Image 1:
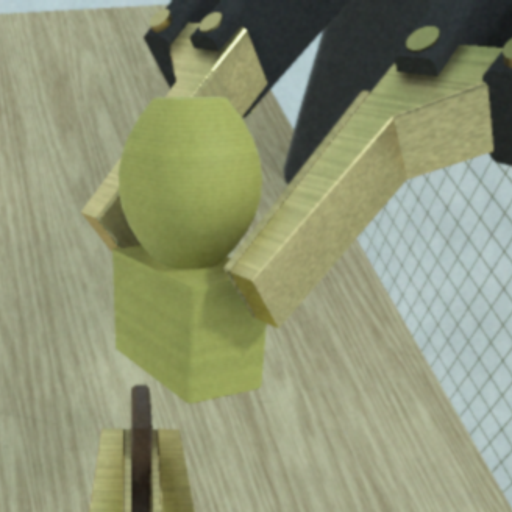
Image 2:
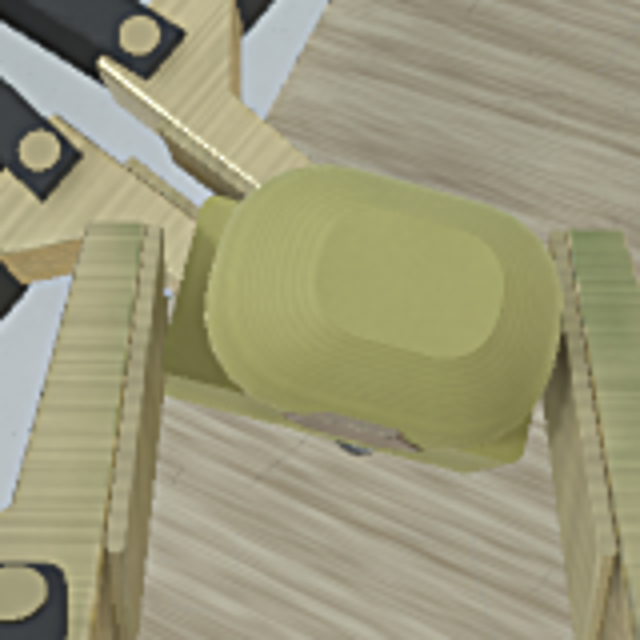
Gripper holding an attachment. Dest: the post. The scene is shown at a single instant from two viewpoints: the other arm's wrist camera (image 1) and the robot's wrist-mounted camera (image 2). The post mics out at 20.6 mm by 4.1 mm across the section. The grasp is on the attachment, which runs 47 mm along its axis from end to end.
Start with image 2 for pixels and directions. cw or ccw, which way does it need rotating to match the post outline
cw

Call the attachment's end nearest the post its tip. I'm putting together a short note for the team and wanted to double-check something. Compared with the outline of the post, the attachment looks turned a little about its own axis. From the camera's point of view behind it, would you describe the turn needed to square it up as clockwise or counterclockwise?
Clockwise

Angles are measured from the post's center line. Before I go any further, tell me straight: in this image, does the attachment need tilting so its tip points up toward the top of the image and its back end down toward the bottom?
Yes

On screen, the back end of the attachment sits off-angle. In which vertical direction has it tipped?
Up

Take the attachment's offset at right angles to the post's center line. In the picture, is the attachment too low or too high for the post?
It's too low in the picture.

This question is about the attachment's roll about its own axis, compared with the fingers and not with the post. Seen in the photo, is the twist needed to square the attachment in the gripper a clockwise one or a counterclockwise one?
It's a counterclockwise twist.

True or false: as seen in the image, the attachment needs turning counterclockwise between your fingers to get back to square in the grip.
True

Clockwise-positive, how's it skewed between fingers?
+14°

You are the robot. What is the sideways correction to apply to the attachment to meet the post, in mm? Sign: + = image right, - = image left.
+7.8 mm

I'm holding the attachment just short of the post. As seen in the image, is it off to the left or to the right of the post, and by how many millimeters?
To the left, 7.8 mm
